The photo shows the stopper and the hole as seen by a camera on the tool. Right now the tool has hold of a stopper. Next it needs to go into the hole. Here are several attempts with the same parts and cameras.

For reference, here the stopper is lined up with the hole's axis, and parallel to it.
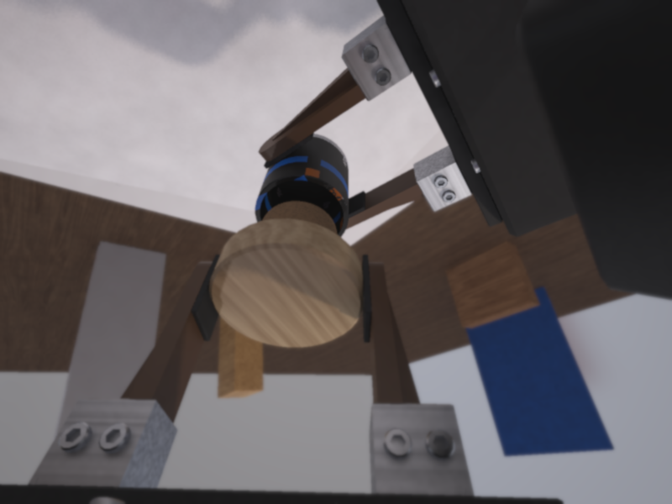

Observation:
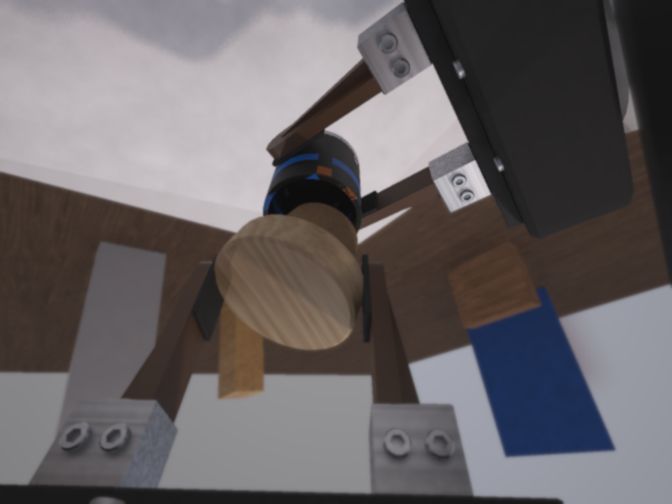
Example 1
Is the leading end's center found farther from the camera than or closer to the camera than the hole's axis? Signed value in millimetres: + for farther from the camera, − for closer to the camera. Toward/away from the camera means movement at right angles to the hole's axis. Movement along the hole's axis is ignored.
4

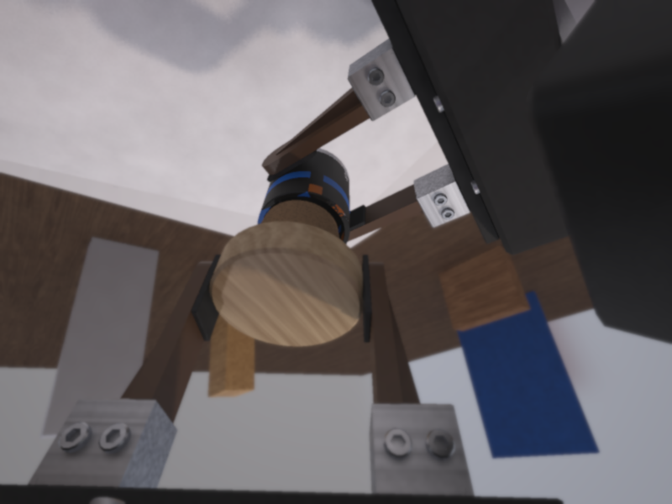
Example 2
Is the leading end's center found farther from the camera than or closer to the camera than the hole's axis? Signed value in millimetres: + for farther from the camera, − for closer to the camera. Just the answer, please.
-6
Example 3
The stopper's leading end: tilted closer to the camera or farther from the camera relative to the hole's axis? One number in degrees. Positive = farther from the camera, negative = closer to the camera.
-2.7

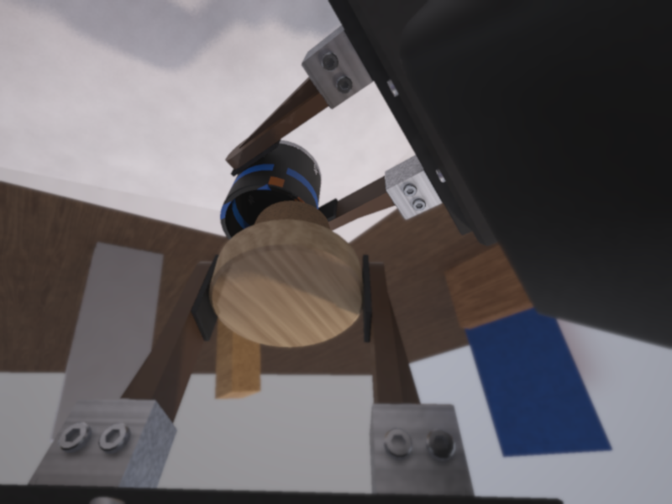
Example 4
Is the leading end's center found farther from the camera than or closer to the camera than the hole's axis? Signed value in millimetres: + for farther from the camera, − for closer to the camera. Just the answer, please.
-4

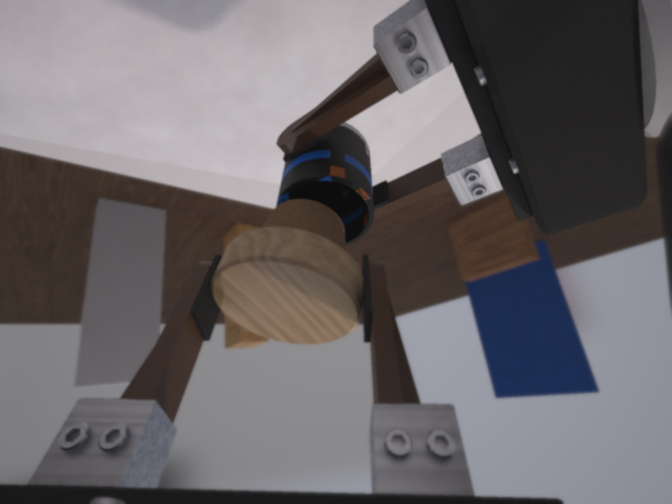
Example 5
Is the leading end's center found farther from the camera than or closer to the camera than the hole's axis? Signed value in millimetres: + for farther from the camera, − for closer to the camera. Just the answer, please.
1
